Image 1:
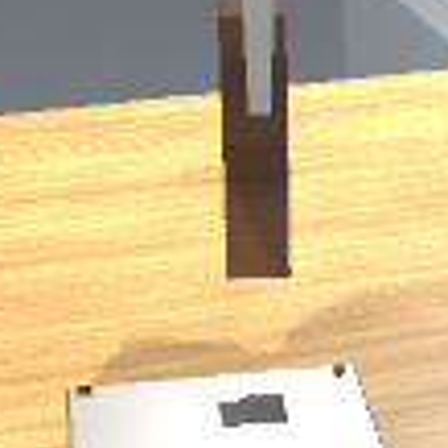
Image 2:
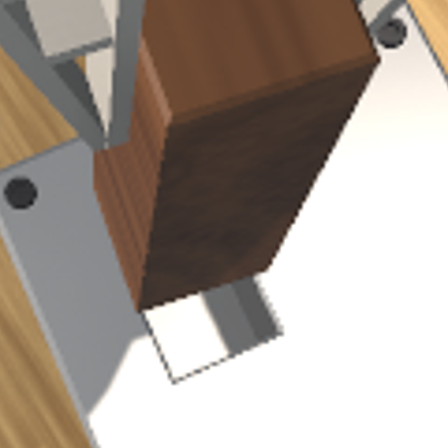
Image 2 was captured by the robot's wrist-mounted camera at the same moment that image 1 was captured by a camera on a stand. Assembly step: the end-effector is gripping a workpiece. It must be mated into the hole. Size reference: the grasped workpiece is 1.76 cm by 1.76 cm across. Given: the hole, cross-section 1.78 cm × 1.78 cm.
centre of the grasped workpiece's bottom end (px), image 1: x=258, y=265
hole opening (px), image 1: x=252, y=409
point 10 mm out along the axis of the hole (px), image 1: x=251, y=377
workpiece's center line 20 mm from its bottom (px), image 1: x=256, y=199
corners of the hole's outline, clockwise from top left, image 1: x=218, y=398, x=279, y=393, x=287, y=421, x=224, y=426
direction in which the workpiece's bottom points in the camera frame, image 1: [-0.02, 0.88, 0.47]
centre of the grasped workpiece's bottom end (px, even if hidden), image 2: x=179, y=229
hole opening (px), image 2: x=203, y=302
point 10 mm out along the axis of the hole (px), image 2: x=204, y=291
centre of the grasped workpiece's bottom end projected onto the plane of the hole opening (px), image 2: x=177, y=290
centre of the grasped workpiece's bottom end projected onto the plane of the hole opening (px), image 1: x=263, y=404

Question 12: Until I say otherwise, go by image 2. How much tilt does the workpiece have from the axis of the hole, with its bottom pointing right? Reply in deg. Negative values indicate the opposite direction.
-3

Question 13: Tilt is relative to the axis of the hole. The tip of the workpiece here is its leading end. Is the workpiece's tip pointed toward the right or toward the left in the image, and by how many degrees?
Toward the left, 3°

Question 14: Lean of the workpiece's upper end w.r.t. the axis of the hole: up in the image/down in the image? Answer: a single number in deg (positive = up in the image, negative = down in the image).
1

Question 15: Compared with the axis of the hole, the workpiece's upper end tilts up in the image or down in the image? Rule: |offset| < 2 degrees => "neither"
neither

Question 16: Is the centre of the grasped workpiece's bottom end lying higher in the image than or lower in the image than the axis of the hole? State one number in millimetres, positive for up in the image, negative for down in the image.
2.0

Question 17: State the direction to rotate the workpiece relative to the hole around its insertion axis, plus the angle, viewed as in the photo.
counterclockwise, 5°

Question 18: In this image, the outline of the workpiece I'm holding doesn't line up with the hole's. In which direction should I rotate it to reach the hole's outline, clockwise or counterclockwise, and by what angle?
Counterclockwise, 5°.

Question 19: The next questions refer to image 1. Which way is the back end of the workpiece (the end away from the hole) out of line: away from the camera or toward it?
Toward it

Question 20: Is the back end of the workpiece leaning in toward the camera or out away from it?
toward

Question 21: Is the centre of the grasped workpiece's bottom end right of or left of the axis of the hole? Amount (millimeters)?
3.1 mm right

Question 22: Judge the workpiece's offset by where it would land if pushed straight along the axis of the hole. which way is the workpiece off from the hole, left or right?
right
